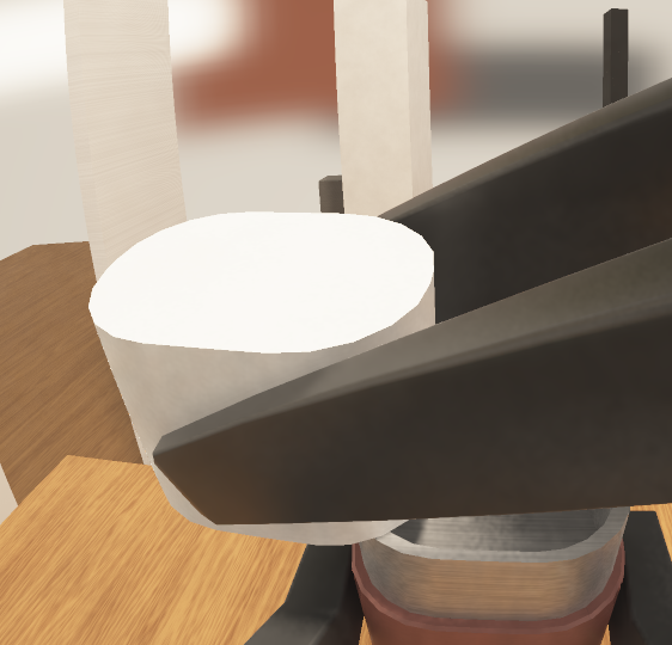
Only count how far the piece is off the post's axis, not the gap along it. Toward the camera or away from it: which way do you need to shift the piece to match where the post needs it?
Toward
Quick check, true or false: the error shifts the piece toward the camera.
False
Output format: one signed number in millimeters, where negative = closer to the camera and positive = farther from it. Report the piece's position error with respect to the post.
9.1
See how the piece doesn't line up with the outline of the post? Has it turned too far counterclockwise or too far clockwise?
clockwise
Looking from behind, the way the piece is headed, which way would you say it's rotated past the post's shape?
Clockwise.
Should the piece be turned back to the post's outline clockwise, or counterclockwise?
counterclockwise
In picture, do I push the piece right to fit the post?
Yes
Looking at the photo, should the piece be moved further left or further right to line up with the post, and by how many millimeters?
Further right, 28.4 mm
